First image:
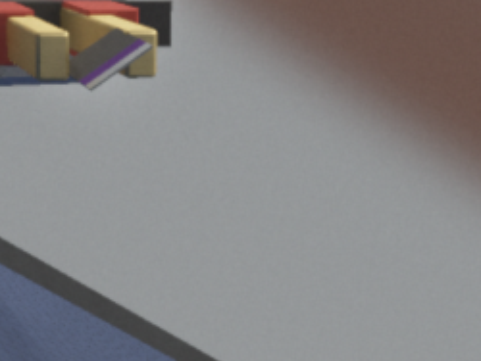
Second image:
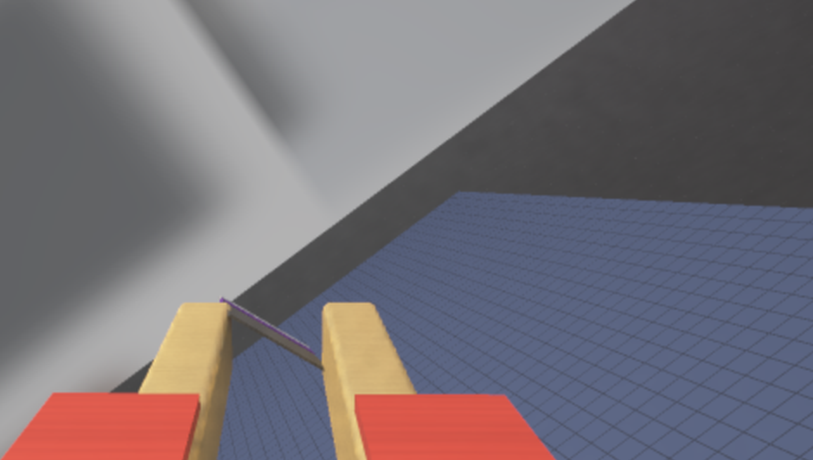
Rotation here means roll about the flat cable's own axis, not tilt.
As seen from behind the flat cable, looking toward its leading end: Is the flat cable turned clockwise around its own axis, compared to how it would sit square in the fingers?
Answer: Yes

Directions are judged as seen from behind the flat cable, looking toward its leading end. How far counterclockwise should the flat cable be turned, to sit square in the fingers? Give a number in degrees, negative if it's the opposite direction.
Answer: 31.4

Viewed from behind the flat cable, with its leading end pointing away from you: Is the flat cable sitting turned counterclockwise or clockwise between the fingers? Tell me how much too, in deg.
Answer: 31.4 degrees clockwise

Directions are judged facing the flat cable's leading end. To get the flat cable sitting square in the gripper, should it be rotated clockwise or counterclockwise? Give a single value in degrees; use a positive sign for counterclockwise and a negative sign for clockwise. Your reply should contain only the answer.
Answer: -31.4
